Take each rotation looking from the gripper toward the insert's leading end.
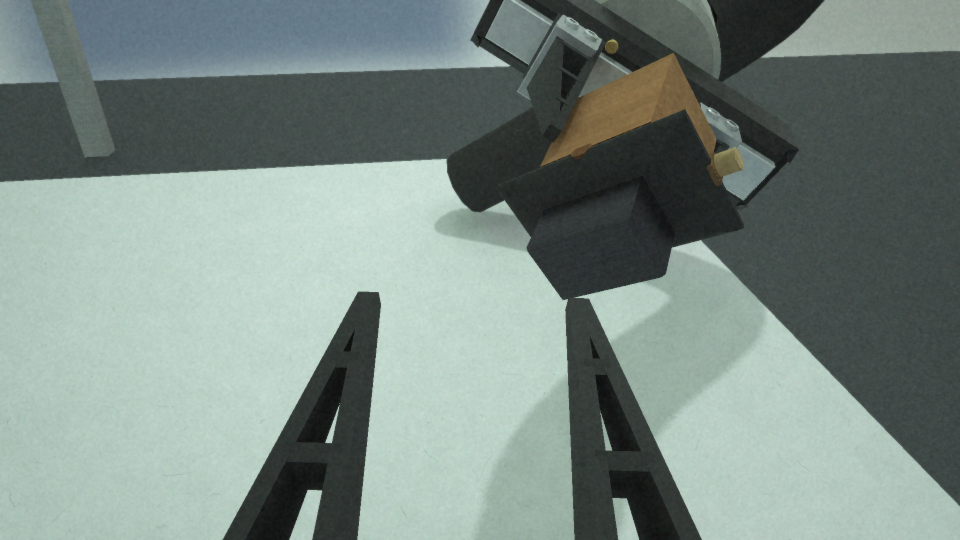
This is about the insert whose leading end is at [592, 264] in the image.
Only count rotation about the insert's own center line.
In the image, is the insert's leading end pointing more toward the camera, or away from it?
Toward
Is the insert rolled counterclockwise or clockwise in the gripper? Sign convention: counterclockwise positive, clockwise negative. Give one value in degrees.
29
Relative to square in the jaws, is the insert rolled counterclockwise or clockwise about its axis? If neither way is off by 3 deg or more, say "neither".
Counterclockwise
